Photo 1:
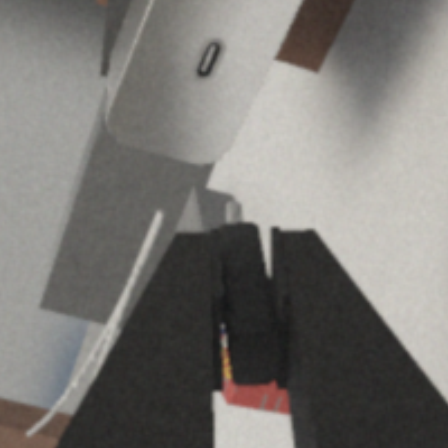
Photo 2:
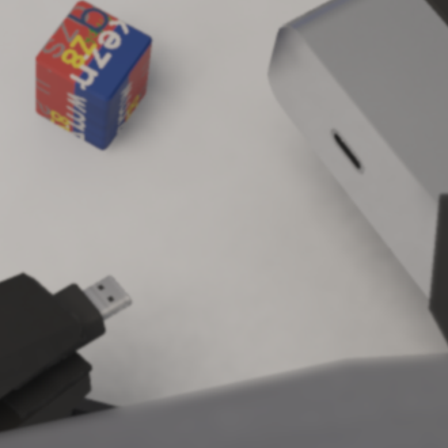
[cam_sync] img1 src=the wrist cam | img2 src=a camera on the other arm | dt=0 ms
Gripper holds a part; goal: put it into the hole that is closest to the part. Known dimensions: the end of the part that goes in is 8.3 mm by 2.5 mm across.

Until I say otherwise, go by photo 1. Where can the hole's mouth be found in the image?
(208, 60)
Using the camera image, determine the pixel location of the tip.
(233, 220)
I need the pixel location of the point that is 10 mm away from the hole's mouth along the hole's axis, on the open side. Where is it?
(211, 84)
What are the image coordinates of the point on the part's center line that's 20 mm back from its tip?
(246, 306)
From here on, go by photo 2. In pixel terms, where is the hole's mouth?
(347, 151)
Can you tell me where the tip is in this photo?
(121, 289)
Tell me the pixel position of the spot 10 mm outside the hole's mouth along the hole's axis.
(307, 173)
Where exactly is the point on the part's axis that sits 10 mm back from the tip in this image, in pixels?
(77, 314)
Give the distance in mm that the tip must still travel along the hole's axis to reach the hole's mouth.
55 mm
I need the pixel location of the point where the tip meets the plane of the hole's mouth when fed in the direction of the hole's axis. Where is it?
(353, 158)
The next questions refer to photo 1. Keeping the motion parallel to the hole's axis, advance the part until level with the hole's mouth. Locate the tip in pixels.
(211, 52)
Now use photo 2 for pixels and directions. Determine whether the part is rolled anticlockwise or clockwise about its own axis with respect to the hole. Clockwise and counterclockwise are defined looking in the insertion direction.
anticlockwise
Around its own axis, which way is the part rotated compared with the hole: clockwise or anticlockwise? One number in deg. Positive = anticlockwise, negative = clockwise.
22
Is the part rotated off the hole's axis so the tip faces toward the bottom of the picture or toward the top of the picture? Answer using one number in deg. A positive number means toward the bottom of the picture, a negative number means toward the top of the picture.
-1
